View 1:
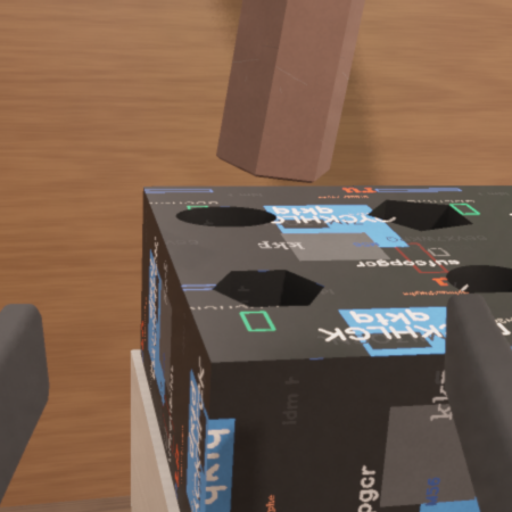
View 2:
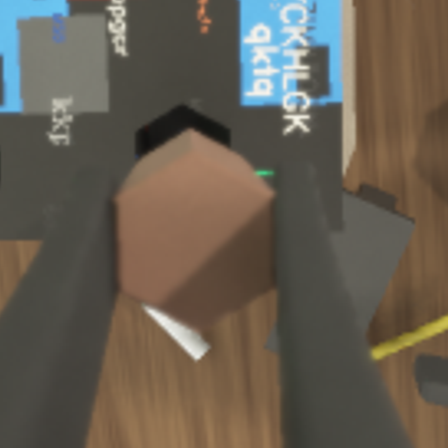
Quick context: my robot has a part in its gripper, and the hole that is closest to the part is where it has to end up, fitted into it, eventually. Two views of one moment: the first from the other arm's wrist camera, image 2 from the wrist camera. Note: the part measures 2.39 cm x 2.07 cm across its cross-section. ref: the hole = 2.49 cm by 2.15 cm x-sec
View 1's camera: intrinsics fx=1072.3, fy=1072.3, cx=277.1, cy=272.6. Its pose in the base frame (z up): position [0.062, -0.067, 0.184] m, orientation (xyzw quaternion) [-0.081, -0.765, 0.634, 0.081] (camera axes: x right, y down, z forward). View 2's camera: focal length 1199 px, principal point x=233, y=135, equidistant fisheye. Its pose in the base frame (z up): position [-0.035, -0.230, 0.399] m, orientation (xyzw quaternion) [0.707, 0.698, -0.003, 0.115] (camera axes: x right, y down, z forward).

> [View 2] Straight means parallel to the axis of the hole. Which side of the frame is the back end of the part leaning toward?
Right

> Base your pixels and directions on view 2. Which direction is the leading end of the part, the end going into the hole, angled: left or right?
left

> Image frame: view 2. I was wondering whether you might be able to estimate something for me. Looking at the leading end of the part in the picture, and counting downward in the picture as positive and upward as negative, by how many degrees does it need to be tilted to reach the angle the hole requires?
-6.9°

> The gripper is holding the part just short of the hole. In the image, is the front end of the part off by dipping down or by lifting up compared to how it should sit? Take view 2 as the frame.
down

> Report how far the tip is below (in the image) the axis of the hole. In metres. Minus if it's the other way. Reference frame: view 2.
0.001

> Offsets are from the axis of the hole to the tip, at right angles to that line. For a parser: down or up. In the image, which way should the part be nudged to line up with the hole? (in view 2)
up

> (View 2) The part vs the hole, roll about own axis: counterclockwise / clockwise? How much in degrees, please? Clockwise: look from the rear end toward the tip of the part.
0.0°

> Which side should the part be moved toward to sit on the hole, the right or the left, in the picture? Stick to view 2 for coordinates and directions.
left

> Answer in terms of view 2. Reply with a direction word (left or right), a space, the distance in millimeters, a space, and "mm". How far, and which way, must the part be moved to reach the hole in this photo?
left 3 mm
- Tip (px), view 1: x=273, y=165
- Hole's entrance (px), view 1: x=268, y=287
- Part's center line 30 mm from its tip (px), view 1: x=301, y=16
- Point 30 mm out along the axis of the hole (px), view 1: x=277, y=150
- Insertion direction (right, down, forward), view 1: [-0.06, 0.94, 0.34]
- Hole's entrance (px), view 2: x=183, y=157
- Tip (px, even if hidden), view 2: x=191, y=187
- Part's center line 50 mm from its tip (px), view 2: x=193, y=211
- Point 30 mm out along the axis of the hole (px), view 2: x=177, y=183
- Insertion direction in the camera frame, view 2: [0.00, -0.16, 0.99]
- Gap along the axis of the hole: 0.028 m
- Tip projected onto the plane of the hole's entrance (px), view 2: x=195, y=163
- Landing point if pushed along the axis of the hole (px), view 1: x=265, y=292
